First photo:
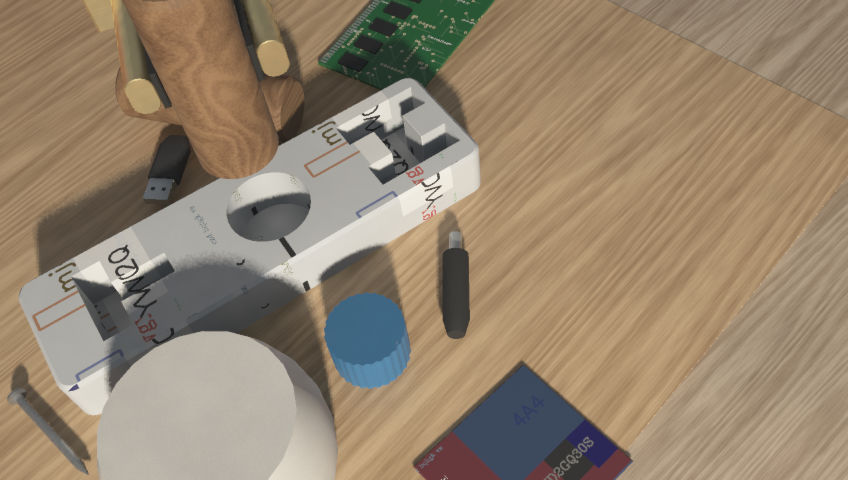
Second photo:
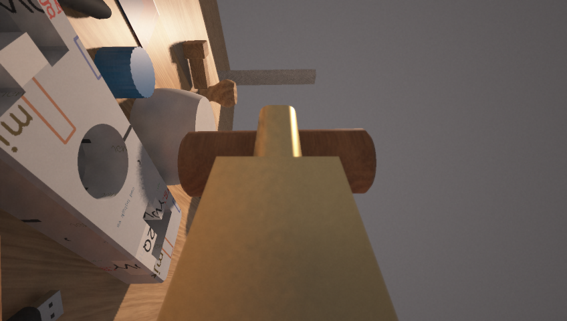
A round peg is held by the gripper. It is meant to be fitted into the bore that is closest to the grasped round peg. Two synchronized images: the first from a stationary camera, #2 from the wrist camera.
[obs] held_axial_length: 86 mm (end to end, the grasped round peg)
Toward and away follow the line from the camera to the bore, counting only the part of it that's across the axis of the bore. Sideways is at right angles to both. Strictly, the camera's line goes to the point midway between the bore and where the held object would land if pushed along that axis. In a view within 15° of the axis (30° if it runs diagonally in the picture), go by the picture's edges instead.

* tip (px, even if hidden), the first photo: [239, 150]
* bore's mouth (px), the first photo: [268, 206]
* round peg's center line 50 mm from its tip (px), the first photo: [200, 55]
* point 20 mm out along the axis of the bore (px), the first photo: [256, 177]
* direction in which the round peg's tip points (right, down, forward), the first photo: [0.09, 0.55, 0.83]
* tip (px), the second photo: [188, 164]
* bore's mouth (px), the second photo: [106, 161]
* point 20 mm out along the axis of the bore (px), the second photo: [149, 161]
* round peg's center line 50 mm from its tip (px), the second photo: [292, 162]
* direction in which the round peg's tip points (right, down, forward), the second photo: [-1.00, 0.02, -0.01]
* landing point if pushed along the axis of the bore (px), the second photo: [108, 165]
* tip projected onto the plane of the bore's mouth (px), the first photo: [263, 207]
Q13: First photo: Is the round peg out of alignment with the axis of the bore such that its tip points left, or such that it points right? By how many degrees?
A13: 0°
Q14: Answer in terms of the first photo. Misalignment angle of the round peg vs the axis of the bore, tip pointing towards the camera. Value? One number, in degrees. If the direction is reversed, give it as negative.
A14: 0
